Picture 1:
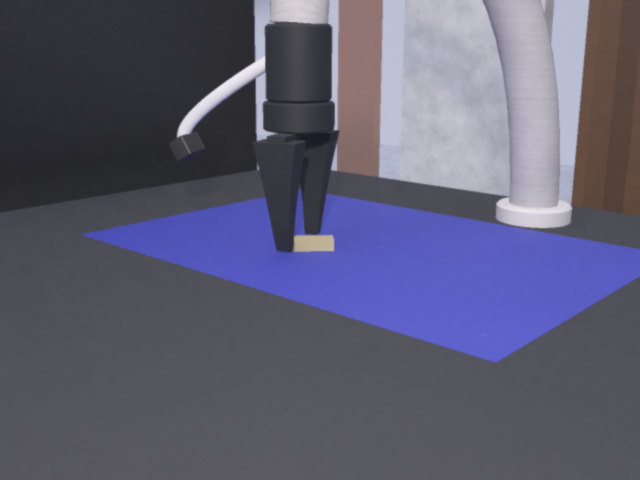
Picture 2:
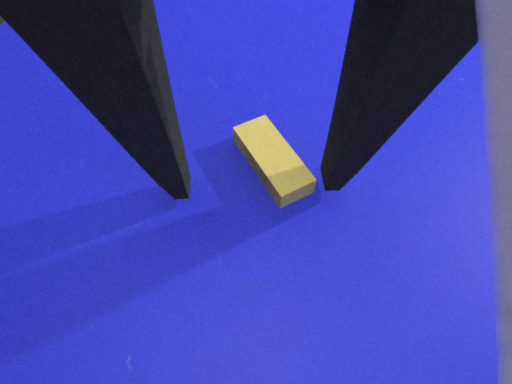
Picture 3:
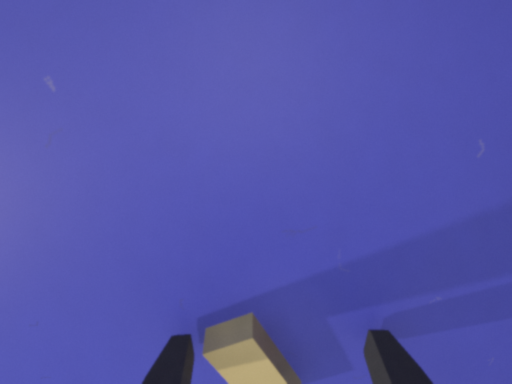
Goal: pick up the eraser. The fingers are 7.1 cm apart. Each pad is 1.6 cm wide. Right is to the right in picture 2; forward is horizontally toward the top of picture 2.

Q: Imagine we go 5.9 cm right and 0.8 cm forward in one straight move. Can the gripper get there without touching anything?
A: No.
